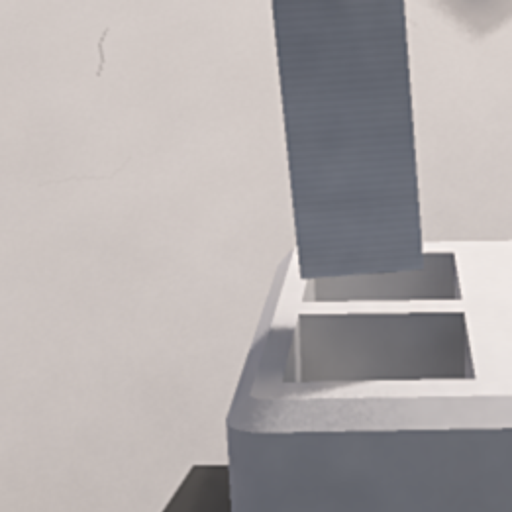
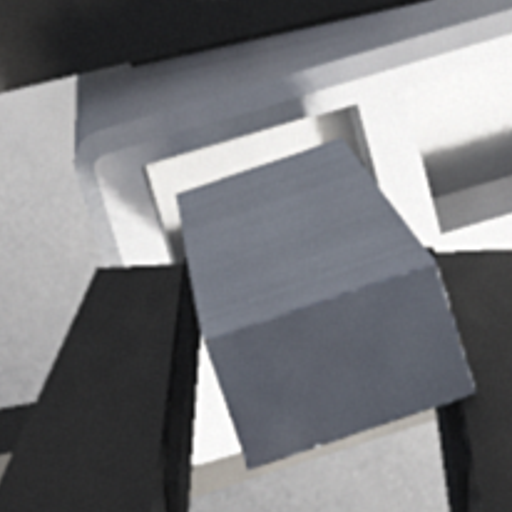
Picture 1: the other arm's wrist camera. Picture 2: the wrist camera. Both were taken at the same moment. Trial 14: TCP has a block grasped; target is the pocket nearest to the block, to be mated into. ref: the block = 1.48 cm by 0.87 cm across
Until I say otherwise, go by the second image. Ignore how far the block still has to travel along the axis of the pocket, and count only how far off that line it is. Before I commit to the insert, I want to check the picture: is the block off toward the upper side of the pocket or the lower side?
It's off toward the upper side in the picture.

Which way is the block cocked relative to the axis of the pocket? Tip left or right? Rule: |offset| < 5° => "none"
none

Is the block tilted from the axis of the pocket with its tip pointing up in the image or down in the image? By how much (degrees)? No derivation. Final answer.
down, 3°

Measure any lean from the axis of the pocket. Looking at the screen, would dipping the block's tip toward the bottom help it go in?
No

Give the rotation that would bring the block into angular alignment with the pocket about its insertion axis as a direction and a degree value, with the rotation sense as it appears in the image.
clockwise 2 deg

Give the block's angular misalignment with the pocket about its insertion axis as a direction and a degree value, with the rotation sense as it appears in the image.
anticlockwise 2 deg

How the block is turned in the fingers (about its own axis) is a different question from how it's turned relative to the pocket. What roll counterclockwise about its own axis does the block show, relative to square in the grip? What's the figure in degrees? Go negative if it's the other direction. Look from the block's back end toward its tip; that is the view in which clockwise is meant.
+15
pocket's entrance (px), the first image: [380, 344]
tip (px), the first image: [360, 254]
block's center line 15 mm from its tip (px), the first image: [342, 44]
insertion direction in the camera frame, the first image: [0.01, 0.93, 0.37]
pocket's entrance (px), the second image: [270, 208]
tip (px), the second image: [274, 213]
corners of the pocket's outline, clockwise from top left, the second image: [141, 167], [357, 103], [396, 248], [185, 310]
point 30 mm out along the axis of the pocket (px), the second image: [306, 308]
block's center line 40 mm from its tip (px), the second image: [326, 332]
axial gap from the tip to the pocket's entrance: 7 mm
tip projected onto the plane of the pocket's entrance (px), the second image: [266, 194]
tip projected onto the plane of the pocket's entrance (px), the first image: [363, 344]

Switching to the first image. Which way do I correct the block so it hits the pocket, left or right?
right

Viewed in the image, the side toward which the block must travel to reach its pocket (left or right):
Right
